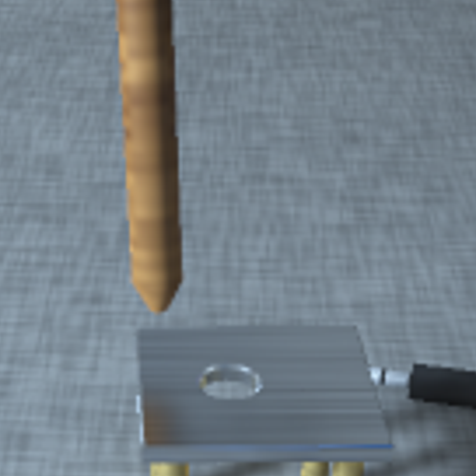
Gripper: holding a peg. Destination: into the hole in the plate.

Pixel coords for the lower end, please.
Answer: (158, 309)
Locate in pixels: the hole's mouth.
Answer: (229, 381)
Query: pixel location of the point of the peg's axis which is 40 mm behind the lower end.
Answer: (147, 70)
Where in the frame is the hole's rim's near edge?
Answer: (229, 398)
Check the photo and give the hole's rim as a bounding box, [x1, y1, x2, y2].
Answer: [200, 366, 258, 397]
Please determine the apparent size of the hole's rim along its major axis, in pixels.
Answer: 59 px
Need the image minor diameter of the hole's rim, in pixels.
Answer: 32 px
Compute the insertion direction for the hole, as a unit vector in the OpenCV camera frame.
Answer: [0.02, 0.80, 0.60]
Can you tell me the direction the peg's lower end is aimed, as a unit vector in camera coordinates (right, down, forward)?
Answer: [0.08, 0.90, 0.44]
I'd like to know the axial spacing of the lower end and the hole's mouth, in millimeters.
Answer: 9.2 mm
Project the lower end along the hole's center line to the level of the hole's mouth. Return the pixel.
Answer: (157, 355)
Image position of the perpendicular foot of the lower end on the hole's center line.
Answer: (232, 335)
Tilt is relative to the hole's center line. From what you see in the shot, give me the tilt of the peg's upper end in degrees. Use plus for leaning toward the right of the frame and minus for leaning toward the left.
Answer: -4°
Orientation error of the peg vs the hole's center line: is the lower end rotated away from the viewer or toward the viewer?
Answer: toward
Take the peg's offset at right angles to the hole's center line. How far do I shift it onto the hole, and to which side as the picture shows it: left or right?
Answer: 12.5 mm to the right
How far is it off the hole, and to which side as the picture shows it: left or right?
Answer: 12.5 mm to the left
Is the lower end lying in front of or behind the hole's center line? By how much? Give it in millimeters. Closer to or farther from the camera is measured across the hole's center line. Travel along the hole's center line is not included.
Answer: behind, 7.5 mm
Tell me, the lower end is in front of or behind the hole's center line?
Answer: behind
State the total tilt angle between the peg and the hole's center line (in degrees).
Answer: 12°
